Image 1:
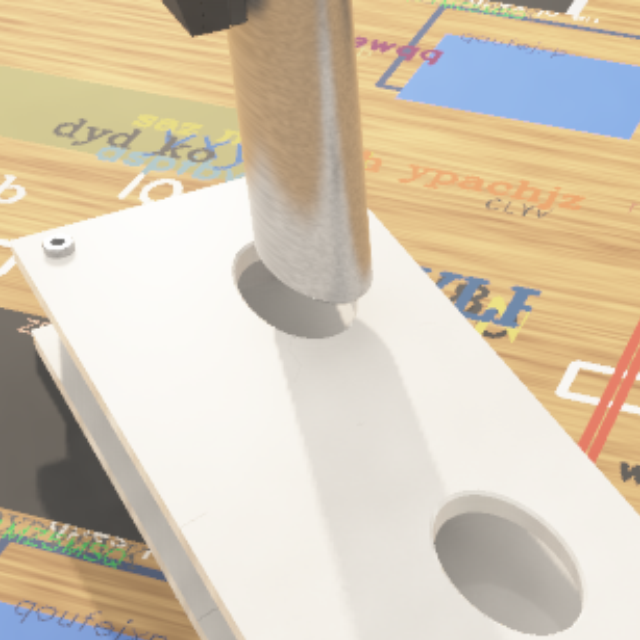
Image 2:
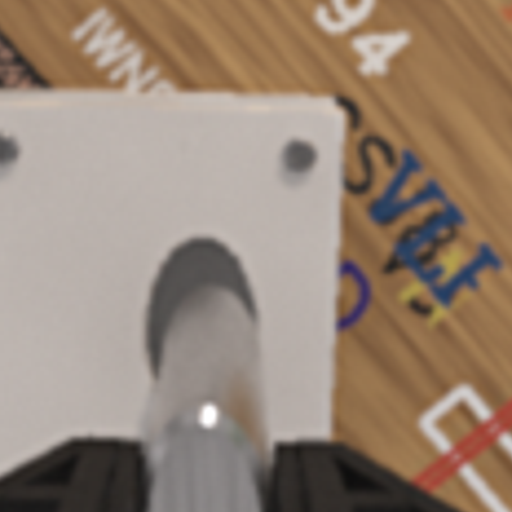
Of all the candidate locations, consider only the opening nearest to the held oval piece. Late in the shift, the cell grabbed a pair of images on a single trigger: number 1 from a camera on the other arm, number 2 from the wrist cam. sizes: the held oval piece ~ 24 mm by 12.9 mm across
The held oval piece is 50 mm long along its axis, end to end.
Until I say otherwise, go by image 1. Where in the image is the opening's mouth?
(293, 286)

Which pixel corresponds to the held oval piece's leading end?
(313, 262)

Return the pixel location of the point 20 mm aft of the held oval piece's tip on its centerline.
(299, 129)

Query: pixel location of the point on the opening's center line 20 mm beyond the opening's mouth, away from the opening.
(279, 157)

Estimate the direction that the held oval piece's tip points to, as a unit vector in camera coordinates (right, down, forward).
[0.00, 0.71, 0.70]

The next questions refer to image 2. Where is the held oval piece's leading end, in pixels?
(213, 375)

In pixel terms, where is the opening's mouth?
(200, 335)

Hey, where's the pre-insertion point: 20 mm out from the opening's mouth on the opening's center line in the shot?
(197, 381)

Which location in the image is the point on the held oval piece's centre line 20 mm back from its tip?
(210, 428)

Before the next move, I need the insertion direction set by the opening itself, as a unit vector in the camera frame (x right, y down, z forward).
[0.00, -0.26, 0.97]

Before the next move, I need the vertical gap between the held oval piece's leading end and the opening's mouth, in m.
0.0055

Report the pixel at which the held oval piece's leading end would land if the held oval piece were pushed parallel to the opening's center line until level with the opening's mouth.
(213, 363)

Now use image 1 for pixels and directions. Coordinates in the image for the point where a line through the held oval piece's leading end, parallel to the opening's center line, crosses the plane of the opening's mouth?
(316, 296)

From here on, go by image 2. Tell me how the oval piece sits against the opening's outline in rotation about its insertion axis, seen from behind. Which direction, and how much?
Counterclockwise, 3 degrees

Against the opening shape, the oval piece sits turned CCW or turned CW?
CCW

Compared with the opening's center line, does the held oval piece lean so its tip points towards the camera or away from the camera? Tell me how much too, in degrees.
0 degrees

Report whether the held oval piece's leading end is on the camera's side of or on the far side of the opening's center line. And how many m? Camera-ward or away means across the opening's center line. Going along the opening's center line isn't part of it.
0.0036 m to the far side
